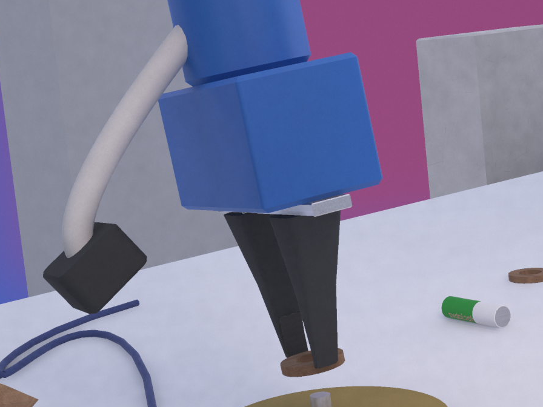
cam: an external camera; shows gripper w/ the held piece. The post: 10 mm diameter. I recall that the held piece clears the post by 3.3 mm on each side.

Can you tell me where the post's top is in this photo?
(320, 394)
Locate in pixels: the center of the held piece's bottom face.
(313, 367)
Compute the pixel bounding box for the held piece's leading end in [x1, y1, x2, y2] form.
[282, 357, 345, 377]
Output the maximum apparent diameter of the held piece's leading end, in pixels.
64 px
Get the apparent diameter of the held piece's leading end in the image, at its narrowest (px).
15 px
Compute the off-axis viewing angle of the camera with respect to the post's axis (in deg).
74°
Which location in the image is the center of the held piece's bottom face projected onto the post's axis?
(317, 369)
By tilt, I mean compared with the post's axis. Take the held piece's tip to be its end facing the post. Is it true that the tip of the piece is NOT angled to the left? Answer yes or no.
yes
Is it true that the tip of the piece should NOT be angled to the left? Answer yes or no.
no
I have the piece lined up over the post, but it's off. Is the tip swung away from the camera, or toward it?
Toward the camera.
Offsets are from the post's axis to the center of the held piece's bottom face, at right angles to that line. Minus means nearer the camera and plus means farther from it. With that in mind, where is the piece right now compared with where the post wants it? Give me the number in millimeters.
+4.3 mm
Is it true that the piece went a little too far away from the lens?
Yes
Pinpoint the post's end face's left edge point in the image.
(309, 395)
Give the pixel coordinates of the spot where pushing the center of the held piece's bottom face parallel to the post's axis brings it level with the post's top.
(316, 392)
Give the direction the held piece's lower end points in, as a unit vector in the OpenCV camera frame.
[0.21, 0.97, 0.09]
